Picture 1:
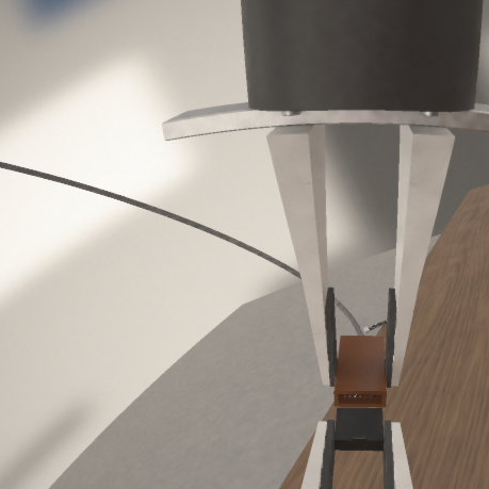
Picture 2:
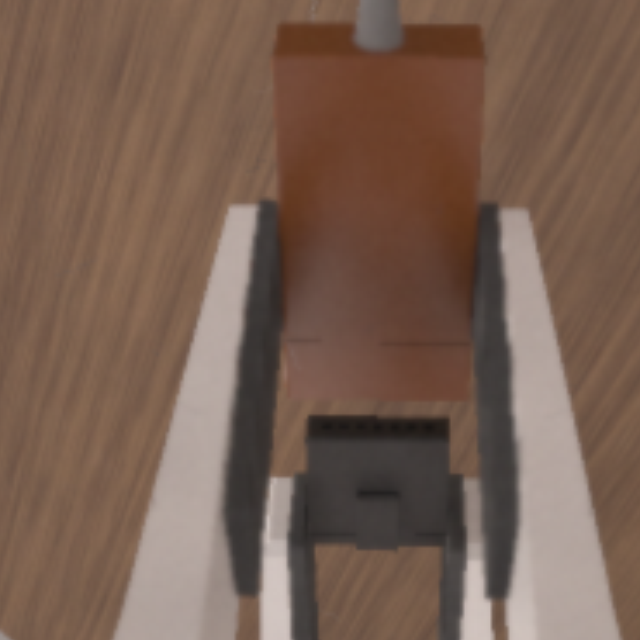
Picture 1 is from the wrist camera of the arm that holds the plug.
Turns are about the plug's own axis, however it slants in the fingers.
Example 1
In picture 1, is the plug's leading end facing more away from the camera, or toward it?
Away
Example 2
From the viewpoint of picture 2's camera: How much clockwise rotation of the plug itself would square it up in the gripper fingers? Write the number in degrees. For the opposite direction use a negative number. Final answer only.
0
